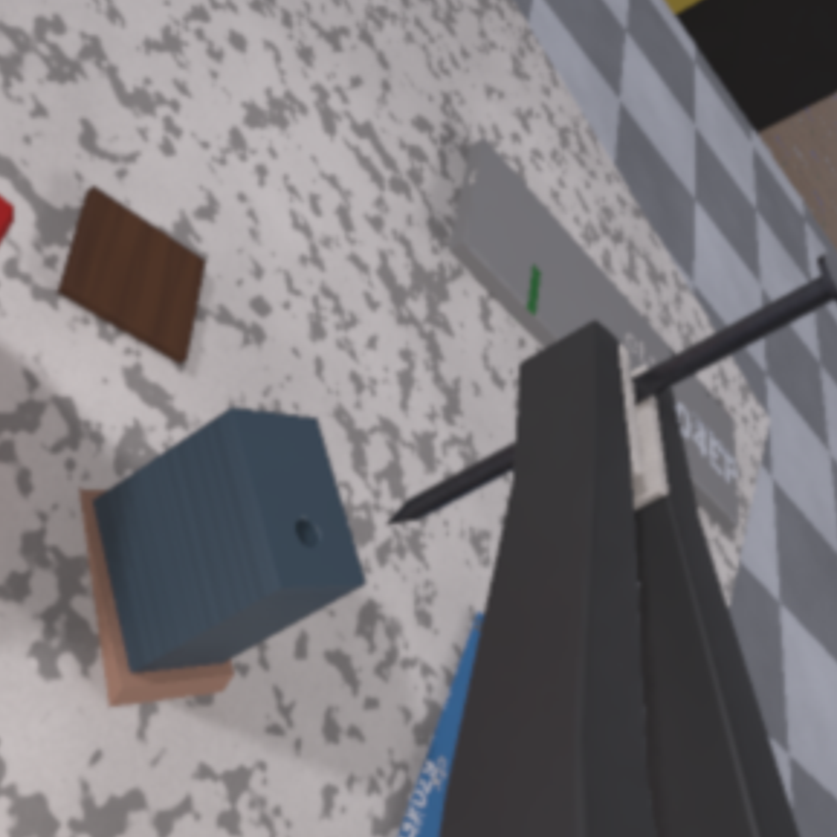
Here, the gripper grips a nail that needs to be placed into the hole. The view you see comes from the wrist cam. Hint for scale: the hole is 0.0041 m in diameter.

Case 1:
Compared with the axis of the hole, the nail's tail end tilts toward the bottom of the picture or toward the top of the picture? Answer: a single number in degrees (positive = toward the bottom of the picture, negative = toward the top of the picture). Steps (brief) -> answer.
Tip at (387, 523)
50 mm back along its center line: (704, 353)
If it were straight, that would be at (698, 344)
The difference has a component of 11.0 px toward the bottom of the picture
At about 8.59 px/mm, that's 11.0 / 8.59 = 1.3 mm
Its tail end leans asin(1.3 / 50) = 1° that way, so its tip points toward the top of the picture
=> 1
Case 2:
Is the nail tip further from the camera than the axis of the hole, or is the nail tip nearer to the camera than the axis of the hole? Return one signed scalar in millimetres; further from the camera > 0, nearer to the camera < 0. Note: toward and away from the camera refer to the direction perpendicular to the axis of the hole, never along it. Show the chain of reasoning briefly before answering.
Tip at (387, 523), hole at (308, 532)
Gap along the axis ≈ 9.7 mm
Pushed straight in, it lands at (335, 553)
Its miss has a component of 13.3 px further from the camera
Scale that way ≈ 4.83 px/mm
Offset = 13.3 / 4.83 = 2.8 mm
=> 2.8
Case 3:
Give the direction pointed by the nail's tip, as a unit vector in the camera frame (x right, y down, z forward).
[-0.81, 0.45, 0.38]
